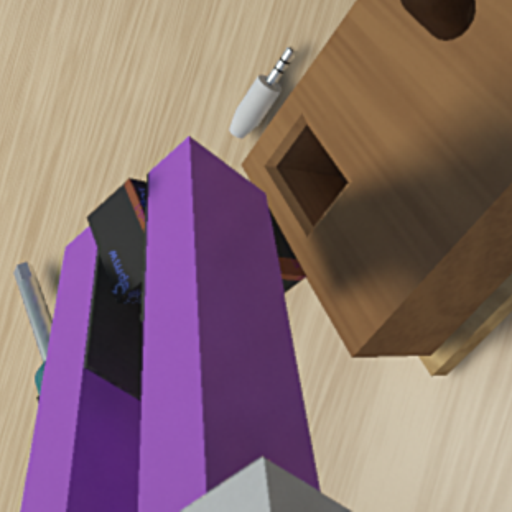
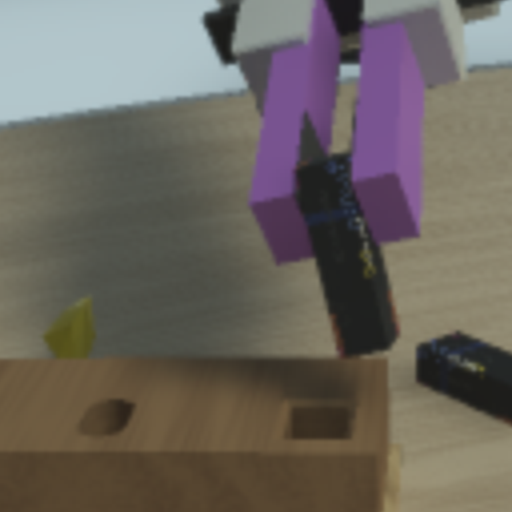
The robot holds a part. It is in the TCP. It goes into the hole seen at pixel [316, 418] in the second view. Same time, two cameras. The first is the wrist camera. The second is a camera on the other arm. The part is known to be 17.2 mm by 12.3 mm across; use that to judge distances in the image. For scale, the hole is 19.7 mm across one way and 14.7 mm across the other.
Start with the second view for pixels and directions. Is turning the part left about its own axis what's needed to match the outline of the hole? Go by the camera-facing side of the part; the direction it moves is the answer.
No
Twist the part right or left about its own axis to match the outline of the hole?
Right
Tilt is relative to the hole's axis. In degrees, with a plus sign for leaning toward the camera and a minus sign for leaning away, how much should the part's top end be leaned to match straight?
+10°
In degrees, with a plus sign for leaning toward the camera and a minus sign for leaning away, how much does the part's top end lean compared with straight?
-10°
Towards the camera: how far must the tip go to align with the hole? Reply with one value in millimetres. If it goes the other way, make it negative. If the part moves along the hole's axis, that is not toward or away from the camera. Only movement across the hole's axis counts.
14.1
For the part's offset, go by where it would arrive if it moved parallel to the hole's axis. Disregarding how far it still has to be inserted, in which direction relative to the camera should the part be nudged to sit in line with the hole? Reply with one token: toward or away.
toward
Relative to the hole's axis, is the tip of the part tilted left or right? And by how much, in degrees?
Right, 11°
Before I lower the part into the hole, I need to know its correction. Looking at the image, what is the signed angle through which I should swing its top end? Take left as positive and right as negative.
-11°
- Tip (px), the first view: (267, 256)
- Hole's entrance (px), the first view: (304, 173)
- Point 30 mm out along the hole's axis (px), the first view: (204, 157)
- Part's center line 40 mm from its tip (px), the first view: (147, 241)
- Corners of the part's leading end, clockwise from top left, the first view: (231, 238), (269, 207), (307, 276), (265, 308)
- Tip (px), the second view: (370, 346)
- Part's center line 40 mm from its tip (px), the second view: (331, 184)
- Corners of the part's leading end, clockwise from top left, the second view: (353, 342), (401, 333), (389, 351), (339, 359)
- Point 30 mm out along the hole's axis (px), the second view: (311, 298)
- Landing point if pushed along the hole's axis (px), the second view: (371, 392)
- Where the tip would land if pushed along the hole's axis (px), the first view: (307, 259)
